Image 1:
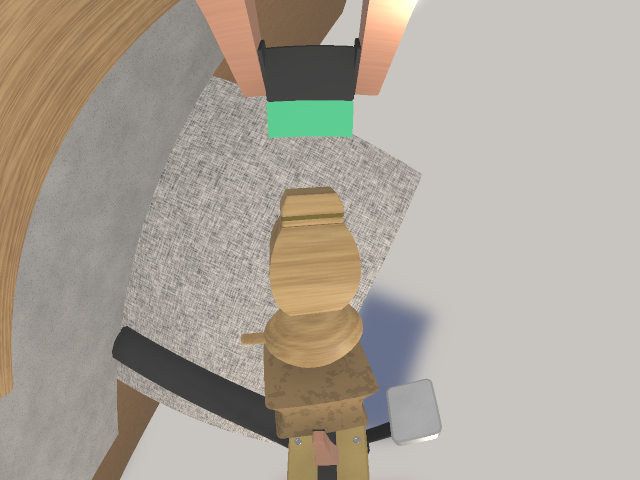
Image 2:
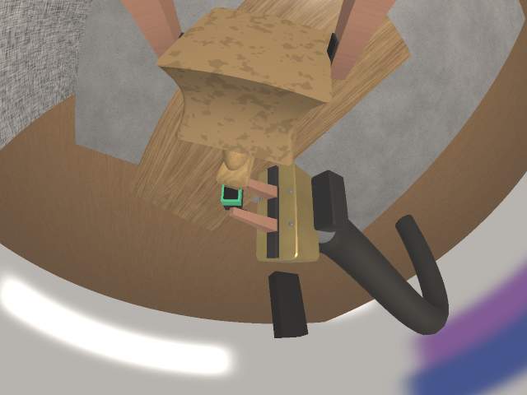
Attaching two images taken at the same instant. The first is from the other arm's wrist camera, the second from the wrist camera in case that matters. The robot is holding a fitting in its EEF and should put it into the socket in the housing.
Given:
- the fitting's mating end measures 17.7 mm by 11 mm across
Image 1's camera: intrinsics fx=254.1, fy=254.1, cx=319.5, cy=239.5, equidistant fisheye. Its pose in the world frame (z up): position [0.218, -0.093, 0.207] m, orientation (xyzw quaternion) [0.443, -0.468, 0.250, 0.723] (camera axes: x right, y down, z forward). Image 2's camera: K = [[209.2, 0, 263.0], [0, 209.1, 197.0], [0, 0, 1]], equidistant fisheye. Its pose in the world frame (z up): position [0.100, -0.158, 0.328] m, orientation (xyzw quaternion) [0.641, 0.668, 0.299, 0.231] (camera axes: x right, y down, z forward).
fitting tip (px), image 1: (310, 190)
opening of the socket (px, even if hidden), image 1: (311, 131)
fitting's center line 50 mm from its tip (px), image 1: (313, 322)
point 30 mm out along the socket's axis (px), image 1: (312, 222)
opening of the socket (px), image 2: (231, 188)
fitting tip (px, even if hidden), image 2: (235, 179)
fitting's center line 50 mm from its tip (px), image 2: (241, 139)
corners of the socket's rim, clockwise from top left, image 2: (225, 178), (239, 178), (237, 199), (223, 199)
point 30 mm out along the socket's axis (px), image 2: (225, 171)
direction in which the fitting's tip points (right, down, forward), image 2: [-0.18, 0.33, 0.93]
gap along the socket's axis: 16.4 mm
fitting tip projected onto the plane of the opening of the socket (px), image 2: (237, 188)
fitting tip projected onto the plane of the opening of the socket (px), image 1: (309, 134)
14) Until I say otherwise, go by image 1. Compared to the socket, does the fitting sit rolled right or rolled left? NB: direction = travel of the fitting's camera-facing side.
right
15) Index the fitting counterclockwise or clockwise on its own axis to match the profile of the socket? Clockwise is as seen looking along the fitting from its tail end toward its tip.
counterclockwise
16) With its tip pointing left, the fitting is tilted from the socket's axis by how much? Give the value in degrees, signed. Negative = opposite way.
0
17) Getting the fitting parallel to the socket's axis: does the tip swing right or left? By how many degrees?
0°
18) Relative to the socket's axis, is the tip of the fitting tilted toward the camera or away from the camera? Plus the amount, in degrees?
away, 9°
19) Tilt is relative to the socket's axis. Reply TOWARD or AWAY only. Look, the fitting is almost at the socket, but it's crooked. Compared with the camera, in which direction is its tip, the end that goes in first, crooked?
AWAY
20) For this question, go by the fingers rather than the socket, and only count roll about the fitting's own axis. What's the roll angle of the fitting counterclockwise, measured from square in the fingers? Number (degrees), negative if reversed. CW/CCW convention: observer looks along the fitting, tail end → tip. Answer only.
-10
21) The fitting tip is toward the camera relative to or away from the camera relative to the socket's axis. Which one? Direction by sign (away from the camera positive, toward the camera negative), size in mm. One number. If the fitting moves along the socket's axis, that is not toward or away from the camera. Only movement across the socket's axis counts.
-5.1
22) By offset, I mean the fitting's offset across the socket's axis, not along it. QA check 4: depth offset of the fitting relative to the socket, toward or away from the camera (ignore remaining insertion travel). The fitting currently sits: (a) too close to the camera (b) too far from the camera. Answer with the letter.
a
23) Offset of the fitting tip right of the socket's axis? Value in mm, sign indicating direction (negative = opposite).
-0.6
